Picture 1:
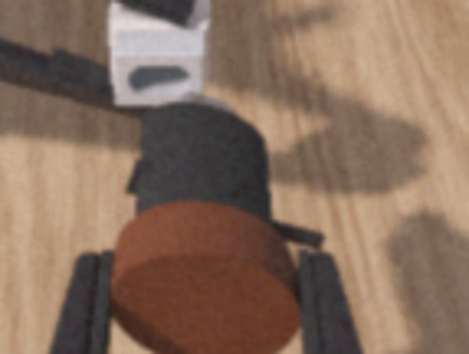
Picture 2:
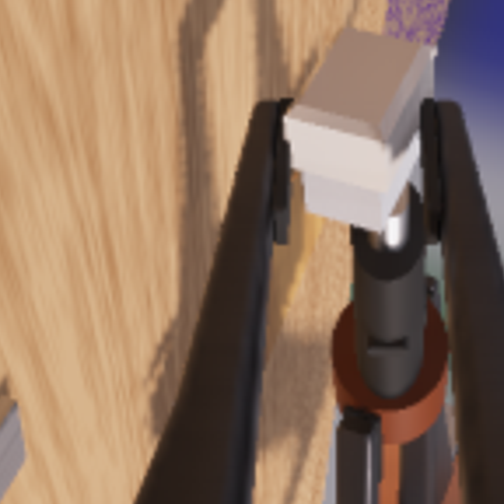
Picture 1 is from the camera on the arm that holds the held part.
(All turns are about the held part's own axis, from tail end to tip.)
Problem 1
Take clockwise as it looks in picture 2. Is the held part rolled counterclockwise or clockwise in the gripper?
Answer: counterclockwise

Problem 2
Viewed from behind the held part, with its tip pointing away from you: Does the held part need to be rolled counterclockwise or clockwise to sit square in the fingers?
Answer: counterclockwise

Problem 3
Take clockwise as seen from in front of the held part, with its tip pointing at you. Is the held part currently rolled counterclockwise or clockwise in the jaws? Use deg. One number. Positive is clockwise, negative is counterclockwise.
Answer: -19
